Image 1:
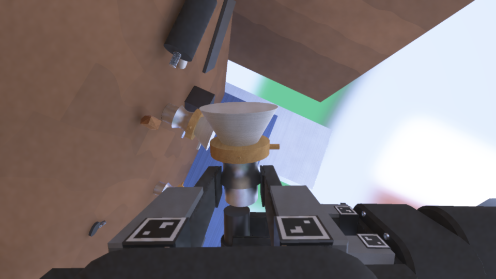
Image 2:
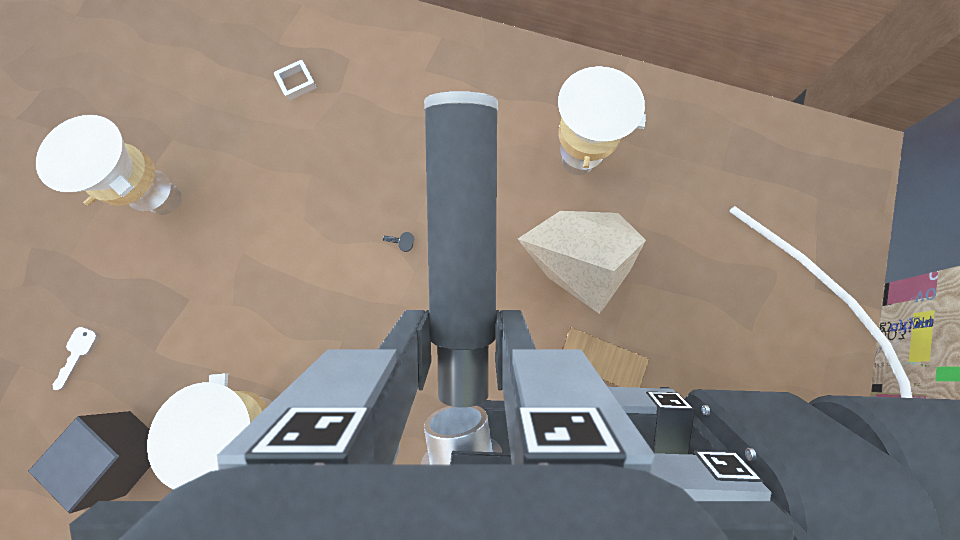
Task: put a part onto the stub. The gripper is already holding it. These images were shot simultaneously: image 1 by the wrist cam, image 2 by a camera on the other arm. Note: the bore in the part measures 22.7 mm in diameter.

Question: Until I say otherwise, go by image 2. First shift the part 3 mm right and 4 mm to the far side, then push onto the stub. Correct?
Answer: Not yet. Swing the part's tail end 8° left, pivoting on its leading end. Then make that move, and push it straight on.
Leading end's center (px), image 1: [241, 197]
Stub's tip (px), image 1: [236, 210]
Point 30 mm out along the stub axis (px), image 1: [236, 175]
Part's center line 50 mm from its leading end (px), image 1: [239, 141]
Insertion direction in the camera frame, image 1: [0.01, 0.99, 0.16]
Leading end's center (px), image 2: [455, 419]
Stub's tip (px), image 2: [463, 395]
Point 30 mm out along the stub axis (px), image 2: [463, 456]
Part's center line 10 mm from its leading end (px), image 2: [458, 440]
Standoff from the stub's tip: 10 mm
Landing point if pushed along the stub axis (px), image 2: [455, 399]
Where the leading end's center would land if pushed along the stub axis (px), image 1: [241, 208]
